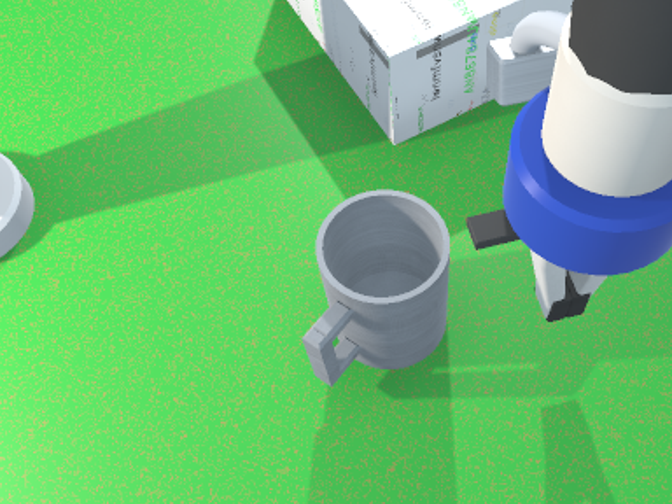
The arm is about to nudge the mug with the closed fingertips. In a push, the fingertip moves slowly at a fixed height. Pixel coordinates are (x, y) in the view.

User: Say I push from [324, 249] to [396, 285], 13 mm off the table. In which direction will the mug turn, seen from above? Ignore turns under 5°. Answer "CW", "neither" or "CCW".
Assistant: CW
